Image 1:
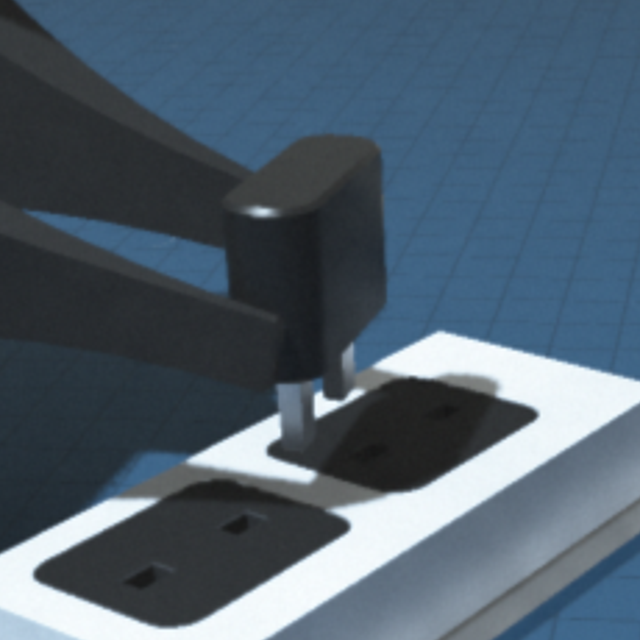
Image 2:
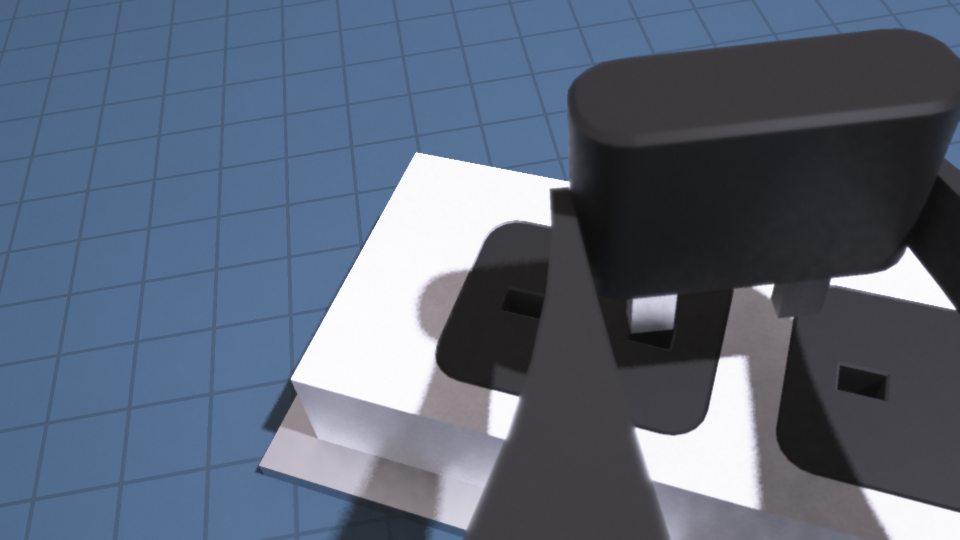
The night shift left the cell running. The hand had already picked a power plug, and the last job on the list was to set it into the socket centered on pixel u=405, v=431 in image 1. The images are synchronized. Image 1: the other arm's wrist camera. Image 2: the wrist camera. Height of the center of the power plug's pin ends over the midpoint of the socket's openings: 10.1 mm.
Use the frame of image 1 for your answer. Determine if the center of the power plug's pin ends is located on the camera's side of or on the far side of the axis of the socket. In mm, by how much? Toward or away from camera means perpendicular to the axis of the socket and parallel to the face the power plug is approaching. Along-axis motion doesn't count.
15 mm to the camera's side

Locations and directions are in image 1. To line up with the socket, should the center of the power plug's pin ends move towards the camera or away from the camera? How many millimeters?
15 mm away

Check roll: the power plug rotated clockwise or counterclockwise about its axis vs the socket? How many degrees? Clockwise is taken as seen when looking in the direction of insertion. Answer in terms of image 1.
22.7° counterclockwise

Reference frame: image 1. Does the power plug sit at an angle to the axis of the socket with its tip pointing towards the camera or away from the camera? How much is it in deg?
0.2° towards

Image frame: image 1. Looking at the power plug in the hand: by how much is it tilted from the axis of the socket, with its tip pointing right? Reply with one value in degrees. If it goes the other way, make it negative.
-2.2

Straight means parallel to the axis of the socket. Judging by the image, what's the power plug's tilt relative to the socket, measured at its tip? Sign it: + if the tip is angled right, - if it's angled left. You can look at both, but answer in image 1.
-2.2°
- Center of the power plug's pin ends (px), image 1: (320, 419)
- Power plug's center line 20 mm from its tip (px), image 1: (313, 310)
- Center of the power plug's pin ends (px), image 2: (721, 315)
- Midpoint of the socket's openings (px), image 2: (586, 317)
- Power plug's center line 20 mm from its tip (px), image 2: (738, 224)
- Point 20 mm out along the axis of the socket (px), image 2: (588, 239)
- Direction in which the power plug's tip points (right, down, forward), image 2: [0.10, 0.65, 0.75]
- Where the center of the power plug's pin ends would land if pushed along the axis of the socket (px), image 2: (712, 352)
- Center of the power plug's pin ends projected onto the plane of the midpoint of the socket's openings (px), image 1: (325, 471)

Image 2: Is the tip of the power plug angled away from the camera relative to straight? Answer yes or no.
no
